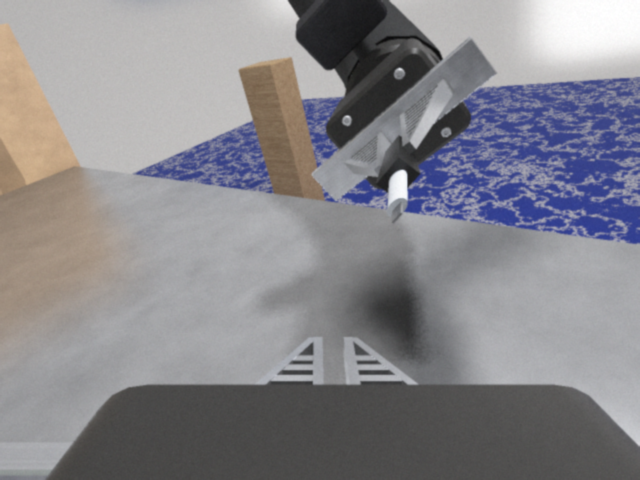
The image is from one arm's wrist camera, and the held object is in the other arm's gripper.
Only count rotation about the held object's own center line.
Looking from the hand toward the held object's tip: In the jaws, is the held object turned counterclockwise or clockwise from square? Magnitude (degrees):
12 degrees clockwise

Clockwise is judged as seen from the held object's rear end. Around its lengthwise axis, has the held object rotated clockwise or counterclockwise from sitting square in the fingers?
Clockwise

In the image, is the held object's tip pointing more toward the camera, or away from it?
Toward
